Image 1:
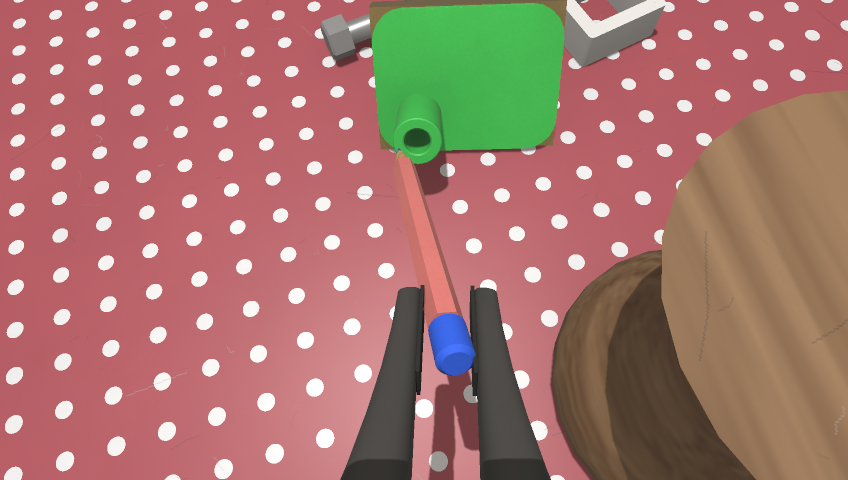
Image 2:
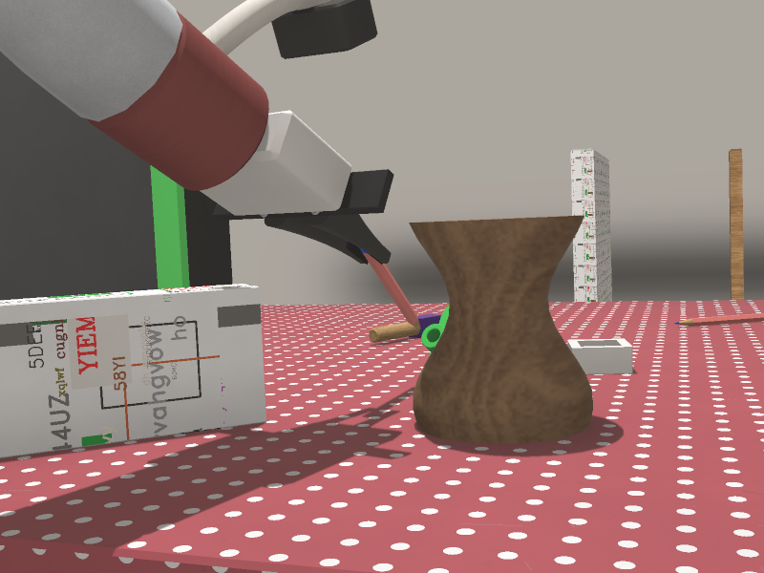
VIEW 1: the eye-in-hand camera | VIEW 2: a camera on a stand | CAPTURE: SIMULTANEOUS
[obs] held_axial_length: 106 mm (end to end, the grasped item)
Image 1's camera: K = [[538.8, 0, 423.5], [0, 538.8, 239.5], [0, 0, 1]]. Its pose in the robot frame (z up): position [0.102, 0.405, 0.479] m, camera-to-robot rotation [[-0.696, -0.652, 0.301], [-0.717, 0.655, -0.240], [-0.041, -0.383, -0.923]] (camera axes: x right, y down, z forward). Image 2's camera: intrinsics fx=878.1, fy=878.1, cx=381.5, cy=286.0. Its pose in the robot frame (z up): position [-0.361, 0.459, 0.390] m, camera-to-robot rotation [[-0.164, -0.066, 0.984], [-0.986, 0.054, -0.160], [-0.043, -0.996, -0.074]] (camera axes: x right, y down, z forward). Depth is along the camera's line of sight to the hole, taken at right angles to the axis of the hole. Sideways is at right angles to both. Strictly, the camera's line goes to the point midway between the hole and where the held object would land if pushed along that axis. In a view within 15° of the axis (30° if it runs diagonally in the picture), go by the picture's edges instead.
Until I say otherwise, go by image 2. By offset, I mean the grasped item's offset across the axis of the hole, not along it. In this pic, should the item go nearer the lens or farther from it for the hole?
Nearer
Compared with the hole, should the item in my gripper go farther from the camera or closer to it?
It should go closer to the camera.
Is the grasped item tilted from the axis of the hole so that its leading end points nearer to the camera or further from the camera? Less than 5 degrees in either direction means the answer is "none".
Further
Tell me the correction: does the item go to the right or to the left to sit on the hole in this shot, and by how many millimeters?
To the right, 3.8 millimeters
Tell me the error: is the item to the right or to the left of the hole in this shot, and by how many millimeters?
To the left, 3.8 millimeters
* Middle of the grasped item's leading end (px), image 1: [398, 149]
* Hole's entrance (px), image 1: [417, 142]
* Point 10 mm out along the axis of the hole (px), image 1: [416, 153]
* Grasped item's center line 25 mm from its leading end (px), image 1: [406, 178]
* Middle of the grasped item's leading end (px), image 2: [421, 331]
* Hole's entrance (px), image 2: [433, 335]
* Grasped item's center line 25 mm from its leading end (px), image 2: [408, 312]
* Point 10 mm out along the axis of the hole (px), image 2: [426, 328]
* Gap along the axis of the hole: 5.2 mm
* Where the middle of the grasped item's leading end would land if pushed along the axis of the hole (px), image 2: [424, 335]
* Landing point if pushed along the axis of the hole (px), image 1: [399, 143]
